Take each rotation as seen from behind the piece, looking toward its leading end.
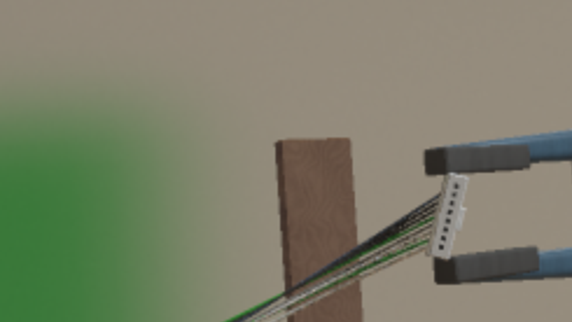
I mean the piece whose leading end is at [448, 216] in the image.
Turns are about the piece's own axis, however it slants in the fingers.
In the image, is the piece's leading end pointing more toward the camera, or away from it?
Toward
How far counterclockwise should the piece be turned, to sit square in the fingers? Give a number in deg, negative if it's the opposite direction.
-18.8
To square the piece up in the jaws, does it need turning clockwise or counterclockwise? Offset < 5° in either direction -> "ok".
Clockwise
